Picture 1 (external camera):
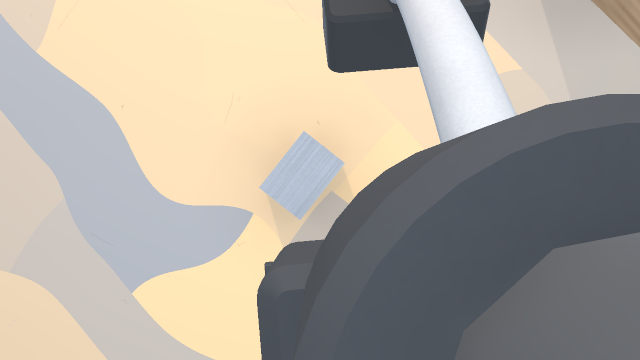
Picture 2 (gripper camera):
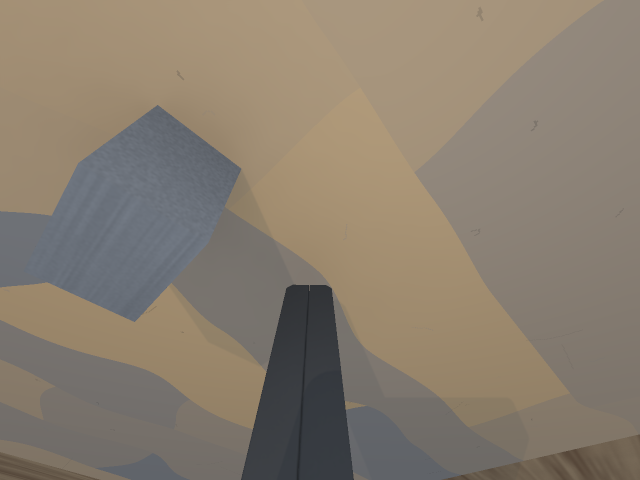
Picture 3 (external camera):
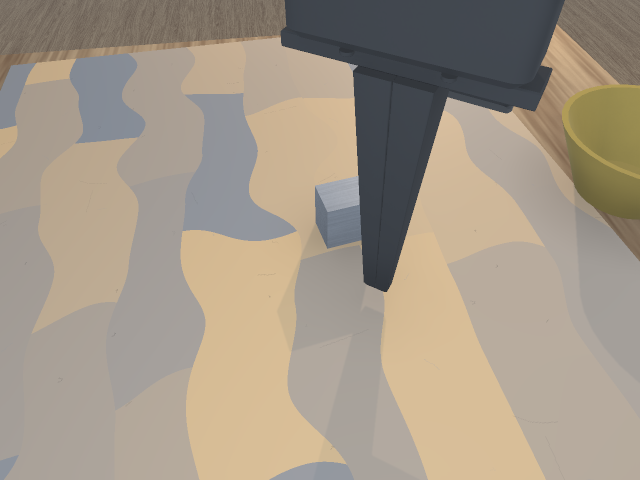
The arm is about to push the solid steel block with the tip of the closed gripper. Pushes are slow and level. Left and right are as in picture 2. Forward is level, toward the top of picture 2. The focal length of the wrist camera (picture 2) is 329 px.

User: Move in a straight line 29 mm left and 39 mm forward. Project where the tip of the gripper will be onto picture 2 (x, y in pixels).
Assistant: (177, 170)

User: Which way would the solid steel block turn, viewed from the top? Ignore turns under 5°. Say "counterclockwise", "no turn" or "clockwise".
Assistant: counterclockwise

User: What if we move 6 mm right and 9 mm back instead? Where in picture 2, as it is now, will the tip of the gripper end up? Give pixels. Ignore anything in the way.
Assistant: (329, 311)
